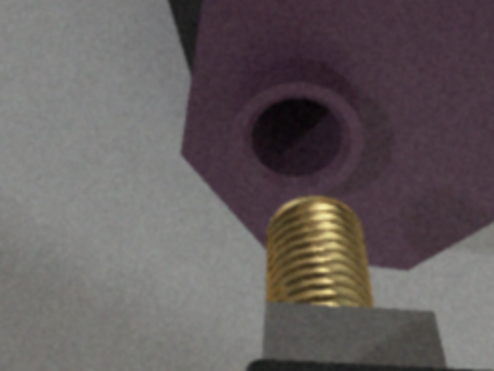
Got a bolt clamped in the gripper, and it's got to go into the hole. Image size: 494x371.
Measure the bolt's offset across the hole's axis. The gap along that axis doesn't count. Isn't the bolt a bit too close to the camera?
No
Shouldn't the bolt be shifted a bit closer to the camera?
Yes
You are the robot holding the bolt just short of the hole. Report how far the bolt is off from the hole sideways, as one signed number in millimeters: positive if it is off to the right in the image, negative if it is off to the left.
+2.2 mm
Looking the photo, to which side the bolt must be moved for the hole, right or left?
Left
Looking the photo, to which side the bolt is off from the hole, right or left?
Right
